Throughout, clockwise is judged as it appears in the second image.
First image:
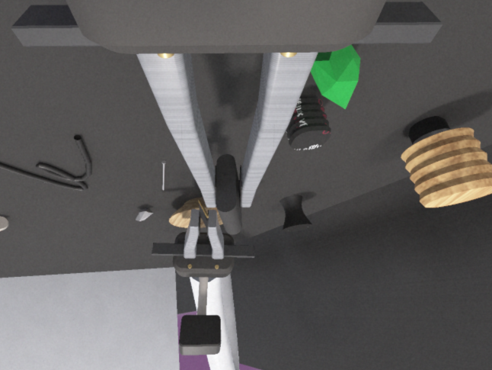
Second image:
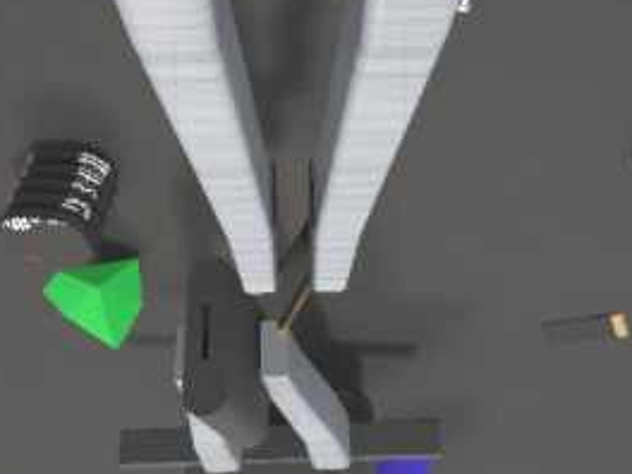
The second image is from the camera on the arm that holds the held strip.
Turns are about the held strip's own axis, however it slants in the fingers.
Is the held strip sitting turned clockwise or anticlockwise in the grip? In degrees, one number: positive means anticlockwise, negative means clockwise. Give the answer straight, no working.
-28
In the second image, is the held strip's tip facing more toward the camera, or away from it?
Away
